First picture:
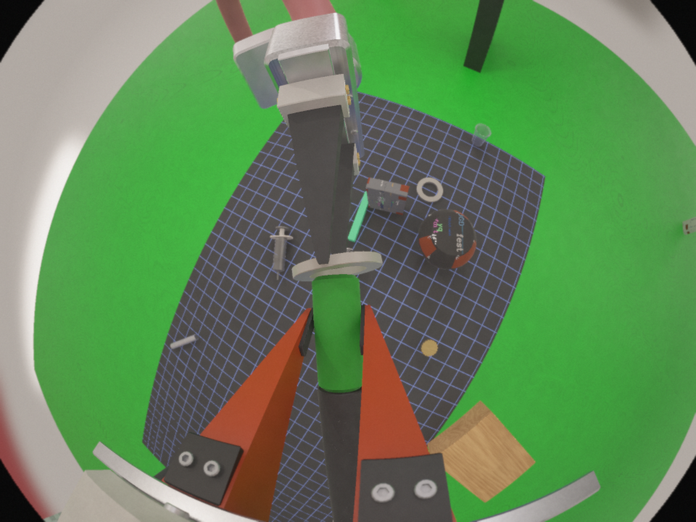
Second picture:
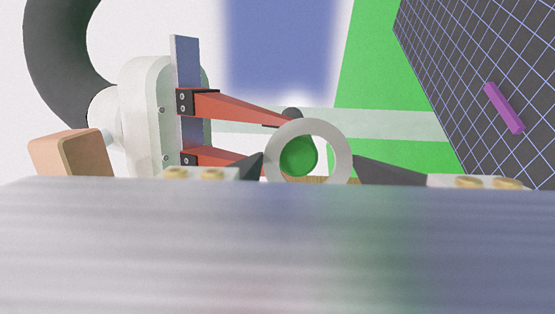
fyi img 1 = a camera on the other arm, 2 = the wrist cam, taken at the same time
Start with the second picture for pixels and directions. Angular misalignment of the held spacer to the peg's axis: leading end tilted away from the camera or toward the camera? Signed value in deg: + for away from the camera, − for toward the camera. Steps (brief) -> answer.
If it were straight, the held spacer would be seen about 17° from end-on
It's seen about 11° from end-on
Its rear end leans 17 - 11 = 6° toward the camera, so its leading end points away from the camera
Answer: 6
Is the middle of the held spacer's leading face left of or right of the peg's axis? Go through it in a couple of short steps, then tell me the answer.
Leading end at (306,161), peg at (297,158)
Gap along the axis ≈ 2.4 mm
Pushed straight on, it lands at (306,159)
Its miss has a component of 8.7 px right
Scale that way ≈ 1.93 px/mm
Offset = 8.7 / 1.93 = 4.5 mm
Answer: right
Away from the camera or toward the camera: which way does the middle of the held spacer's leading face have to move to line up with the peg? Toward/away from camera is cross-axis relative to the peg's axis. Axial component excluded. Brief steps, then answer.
The second picture: leading end at (306,161), peg at (297,158)
The first picture: leading end at (338,272), peg at (335,276)
Let g be the gap along the axis, d the offset away from the second picture's camera, and s the offset to the right in the second picture
s ≈ 4.5 mm
In the second picture it looks 2.2 mm out along the axis: 0.27 g + 0.96 d - 0.05 s = 2.2
In the first picture it looks 1.9 mm out along the axis: 0.99 g - 0.01 d - 0.11 s = 1.9
Solving: g = 2.4 mm, d = 1.8 mm
Answer: toward
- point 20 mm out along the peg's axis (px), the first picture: (333,235)
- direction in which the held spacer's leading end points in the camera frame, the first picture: [0.16, 0.97, -0.19]
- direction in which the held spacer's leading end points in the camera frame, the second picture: [0.02, -0.17, 0.99]
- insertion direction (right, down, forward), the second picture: [0.03, -0.27, 0.96]
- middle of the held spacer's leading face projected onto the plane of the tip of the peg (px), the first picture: (338,277)
